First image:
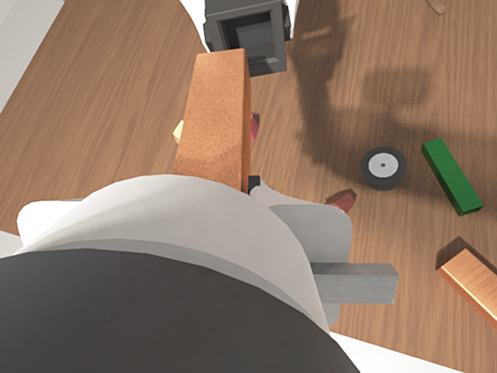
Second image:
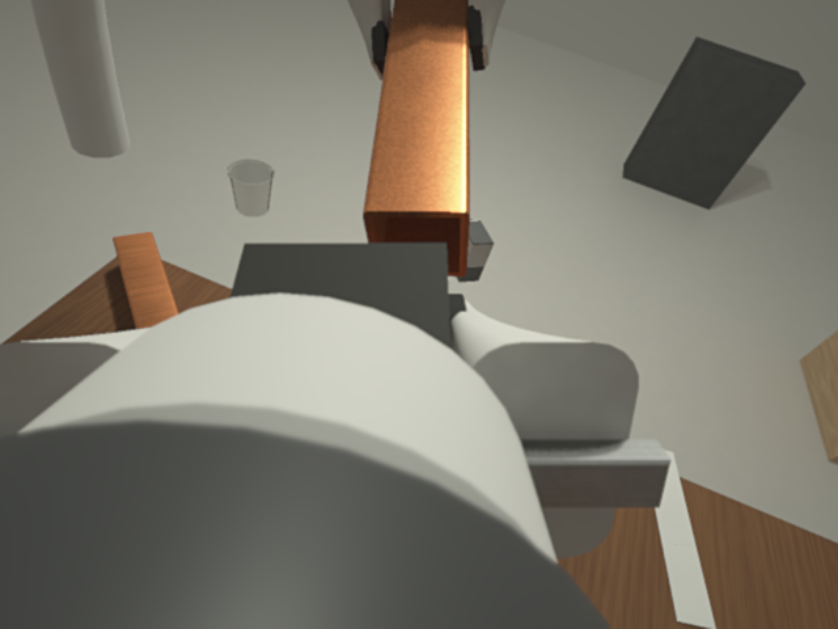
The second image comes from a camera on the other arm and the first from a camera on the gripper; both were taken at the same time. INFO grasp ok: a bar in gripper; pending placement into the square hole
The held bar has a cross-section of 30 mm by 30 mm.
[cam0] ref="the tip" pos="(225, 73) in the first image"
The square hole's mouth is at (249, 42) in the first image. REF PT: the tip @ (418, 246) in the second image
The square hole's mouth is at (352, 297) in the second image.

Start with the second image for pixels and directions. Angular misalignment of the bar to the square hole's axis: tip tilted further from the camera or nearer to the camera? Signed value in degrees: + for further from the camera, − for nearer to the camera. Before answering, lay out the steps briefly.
Tip at (418, 246)
50 mm back along its center line: (425, 136)
If it were straight, that would be at (418, 141)
The difference has a component of 6.0 px nearer to the camera
At about 2.43 px/mm, that's 6.0 / 2.43 = 2.5 mm
Its back end leans asin(2.5 / 50) = 3° that way, so its tip points further from the camera
Answer: 3

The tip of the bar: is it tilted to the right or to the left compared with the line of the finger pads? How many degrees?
0 degrees

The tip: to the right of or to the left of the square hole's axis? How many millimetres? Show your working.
Tip at (418, 246), square hole at (352, 297)
Gap along the axis ≈ 21.9 mm
Pushed straight in, it lands at (418, 306)
Its miss has a component of 65.6 px to the right
Scale that way ≈ 3.7 px/mm
Offset = 65.6 / 3.7 = 17.7 mm
Answer: 17.7 mm right

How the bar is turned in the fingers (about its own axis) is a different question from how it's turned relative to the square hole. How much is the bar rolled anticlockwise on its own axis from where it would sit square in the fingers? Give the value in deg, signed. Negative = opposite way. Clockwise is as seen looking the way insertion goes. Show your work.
Across its tip, its midline runs from (368, 246) to (468, 247)
Square in the fingers, that would run from (369, 250) to (468, 242)
So it's rolled about 8° anticlockwise
Answer: 8

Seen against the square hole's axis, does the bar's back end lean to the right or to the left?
Right

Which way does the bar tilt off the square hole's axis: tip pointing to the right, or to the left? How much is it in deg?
3 degrees left

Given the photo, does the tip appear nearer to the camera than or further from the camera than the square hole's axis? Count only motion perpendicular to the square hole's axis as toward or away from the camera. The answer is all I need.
Further

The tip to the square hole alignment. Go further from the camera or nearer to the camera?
Nearer
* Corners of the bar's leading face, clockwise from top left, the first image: (195, 54), (245, 48), (251, 91), (207, 95)
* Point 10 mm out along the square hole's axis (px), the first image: (250, 51)
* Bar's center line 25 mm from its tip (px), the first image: (222, 99)
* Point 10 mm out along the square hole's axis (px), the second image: (355, 268)
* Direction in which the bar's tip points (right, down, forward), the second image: [-0.05, 0.85, -0.53]
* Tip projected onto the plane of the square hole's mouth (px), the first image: (225, 53)
